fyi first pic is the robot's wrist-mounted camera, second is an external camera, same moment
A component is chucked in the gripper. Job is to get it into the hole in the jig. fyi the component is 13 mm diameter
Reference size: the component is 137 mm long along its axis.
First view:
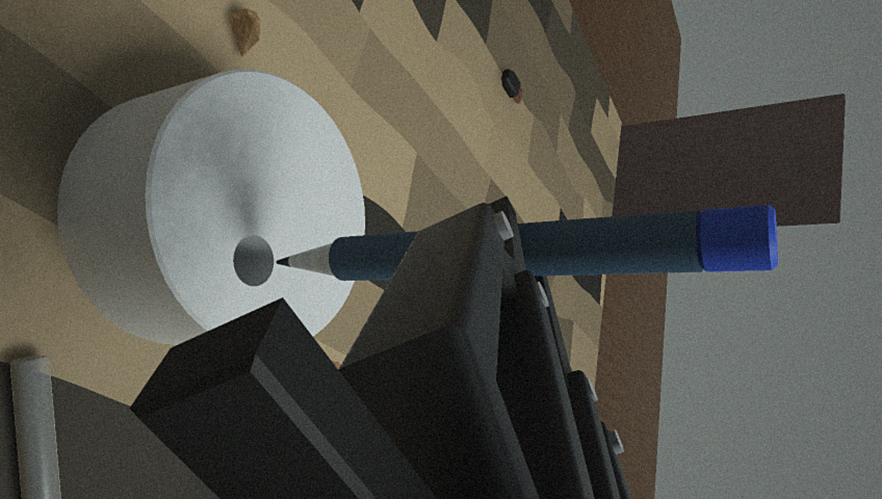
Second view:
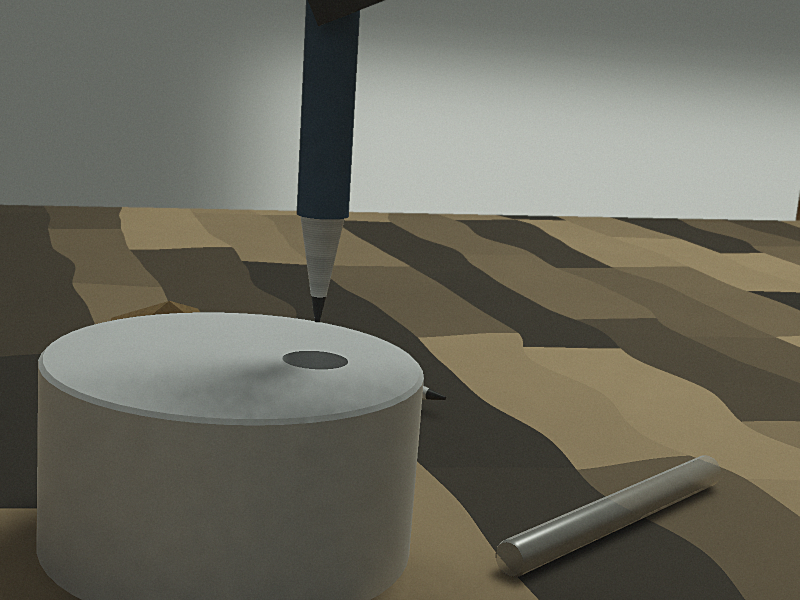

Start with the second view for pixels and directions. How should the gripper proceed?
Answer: It's lined up and straight, so guide it straight in.
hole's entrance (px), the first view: (254,260)
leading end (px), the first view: (277,262)
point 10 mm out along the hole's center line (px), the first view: (276,259)
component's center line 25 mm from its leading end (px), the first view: (337,259)
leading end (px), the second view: (317,321)
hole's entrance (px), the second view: (315,359)
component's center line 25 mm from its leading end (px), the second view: (322,223)
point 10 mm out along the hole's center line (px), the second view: (317,321)
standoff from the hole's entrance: 10 mm
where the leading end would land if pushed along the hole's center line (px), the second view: (315,358)
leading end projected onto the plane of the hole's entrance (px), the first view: (256,263)
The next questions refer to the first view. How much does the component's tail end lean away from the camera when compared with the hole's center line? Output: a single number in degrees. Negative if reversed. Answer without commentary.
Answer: 1
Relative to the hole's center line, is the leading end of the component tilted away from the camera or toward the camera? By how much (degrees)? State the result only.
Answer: 1° toward
